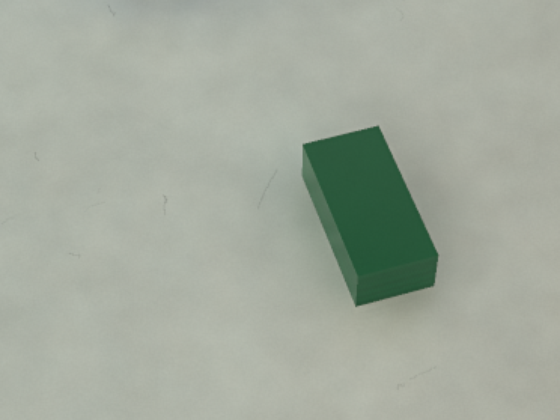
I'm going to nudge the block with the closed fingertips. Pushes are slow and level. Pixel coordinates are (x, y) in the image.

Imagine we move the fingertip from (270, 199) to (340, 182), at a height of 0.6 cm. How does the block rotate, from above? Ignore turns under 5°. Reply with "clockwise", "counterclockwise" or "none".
clockwise
